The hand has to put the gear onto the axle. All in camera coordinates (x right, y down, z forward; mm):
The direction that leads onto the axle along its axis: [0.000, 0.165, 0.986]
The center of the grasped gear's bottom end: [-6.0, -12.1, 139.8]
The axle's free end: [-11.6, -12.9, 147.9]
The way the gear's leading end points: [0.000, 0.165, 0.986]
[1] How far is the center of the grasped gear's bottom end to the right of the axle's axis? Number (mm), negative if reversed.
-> 5.6

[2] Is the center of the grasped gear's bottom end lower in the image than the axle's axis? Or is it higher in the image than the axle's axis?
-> Lower

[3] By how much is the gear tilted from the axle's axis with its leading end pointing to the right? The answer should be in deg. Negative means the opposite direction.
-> 0
